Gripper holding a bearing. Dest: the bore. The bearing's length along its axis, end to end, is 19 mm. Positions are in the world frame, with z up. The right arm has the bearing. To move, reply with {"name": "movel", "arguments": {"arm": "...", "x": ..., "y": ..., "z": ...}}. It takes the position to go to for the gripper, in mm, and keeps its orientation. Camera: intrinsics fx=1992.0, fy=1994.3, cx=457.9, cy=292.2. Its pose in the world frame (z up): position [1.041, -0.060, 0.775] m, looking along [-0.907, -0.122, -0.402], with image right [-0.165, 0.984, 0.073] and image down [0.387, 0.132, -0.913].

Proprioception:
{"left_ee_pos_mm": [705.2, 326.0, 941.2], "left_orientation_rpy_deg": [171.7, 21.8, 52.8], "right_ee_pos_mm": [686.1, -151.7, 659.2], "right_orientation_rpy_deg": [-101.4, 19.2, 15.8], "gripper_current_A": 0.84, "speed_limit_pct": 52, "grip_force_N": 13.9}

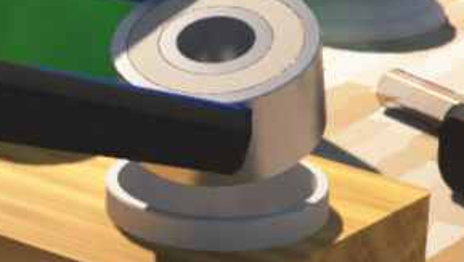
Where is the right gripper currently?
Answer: [686.1, -151.7, 659.2]

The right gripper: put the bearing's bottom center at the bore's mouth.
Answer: {"name": "movel", "arguments": {"arm": "right", "x": 682.7, "y": -153.8, "z": 645.5}}

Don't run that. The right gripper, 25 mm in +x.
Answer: {"name": "movel", "arguments": {"arm": "right", "x": 711.1, "y": -151.7, "z": 659.2}}
